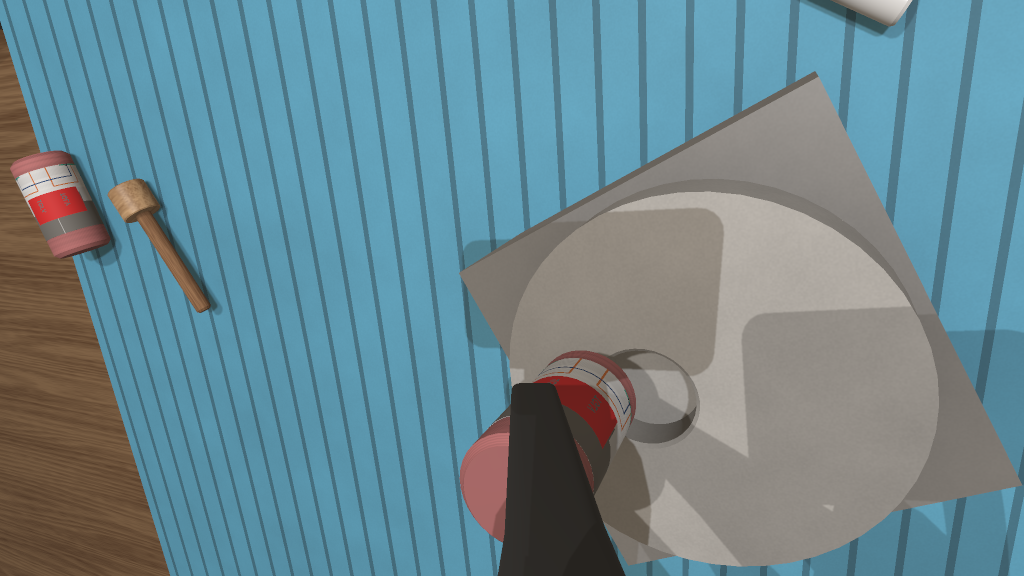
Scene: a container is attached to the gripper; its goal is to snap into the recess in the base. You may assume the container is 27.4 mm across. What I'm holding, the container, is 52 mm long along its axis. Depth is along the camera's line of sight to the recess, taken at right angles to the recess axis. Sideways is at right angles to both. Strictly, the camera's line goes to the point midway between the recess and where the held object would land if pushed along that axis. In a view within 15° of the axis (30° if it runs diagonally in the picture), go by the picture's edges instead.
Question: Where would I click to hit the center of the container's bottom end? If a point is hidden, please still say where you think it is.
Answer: [588, 394]

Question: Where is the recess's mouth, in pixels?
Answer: [642, 399]

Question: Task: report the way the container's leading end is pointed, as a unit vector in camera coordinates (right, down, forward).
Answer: [0.39, -0.26, 0.88]

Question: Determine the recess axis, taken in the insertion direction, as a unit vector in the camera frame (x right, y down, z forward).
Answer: [0.39, -0.32, 0.87]

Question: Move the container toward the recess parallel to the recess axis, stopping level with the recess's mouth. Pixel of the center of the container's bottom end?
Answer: [595, 383]

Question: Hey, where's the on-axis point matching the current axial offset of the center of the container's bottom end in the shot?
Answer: [637, 411]

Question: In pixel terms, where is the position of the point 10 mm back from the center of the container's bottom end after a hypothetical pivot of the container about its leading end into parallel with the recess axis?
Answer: [577, 412]

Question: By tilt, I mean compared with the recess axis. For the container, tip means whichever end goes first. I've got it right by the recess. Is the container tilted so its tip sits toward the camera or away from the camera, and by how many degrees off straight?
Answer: Tip away from the camera, 3°

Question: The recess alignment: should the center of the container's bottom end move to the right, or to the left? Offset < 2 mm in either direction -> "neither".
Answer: Right
